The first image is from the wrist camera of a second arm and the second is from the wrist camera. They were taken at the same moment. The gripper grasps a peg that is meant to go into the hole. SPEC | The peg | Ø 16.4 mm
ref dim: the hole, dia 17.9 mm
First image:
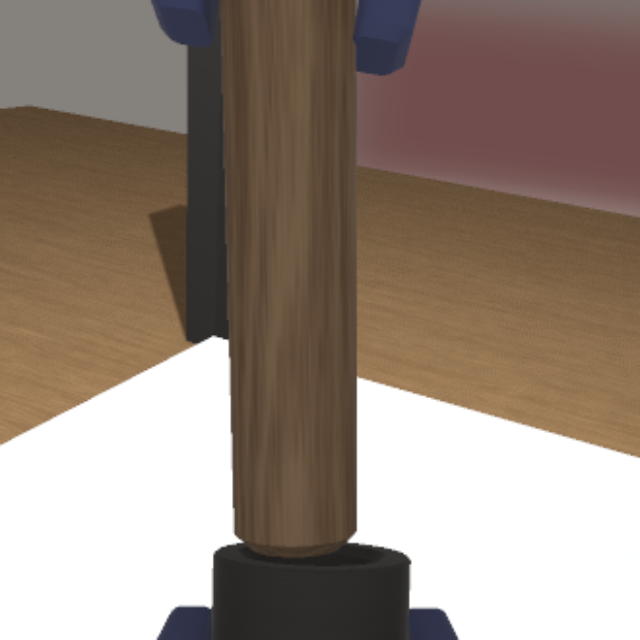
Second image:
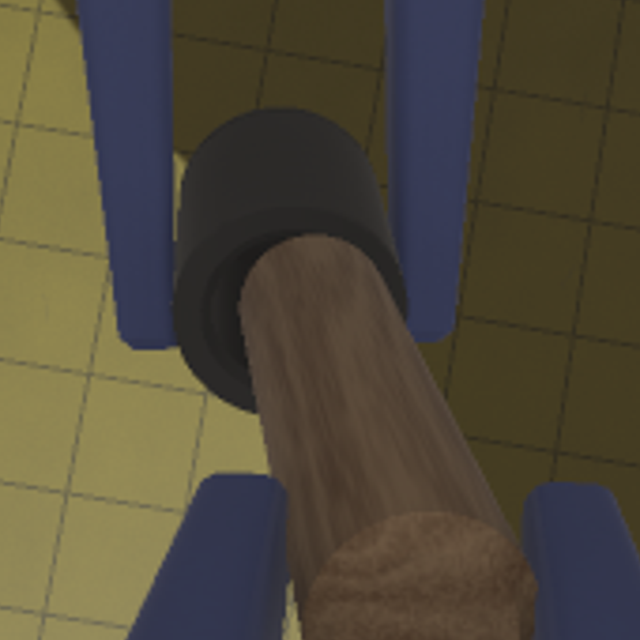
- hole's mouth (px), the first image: (312, 553)
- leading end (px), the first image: (295, 544)
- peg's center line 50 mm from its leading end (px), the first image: (290, 156)
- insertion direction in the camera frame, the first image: [-0.03, 1.00, 0.05]
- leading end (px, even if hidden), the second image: (311, 301)
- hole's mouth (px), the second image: (290, 314)
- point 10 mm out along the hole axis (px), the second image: (294, 350)
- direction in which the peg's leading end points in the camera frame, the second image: [-0.13, -0.21, 0.97]
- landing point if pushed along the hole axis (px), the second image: (311, 296)
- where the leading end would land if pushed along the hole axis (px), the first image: (295, 555)
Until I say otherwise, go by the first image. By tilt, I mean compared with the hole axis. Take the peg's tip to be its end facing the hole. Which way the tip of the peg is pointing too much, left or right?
It points too much to the right.
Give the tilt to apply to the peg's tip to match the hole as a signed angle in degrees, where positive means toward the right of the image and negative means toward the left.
-2°
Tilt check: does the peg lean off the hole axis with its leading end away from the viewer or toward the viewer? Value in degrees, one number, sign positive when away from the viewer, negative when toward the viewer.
7
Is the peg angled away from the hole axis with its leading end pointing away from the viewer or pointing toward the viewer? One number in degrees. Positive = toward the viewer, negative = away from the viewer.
-7
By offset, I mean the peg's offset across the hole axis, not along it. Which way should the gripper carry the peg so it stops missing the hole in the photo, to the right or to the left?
It should carry it to the right.
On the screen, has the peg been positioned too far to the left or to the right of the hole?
It has been positioned too far to the left.
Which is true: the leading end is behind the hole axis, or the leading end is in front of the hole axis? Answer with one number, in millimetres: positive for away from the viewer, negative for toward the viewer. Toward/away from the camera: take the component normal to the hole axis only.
-2
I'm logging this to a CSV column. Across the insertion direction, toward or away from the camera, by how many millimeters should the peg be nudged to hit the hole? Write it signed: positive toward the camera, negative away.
-2
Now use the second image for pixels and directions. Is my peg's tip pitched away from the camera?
Yes.
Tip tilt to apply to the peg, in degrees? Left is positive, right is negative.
-3°
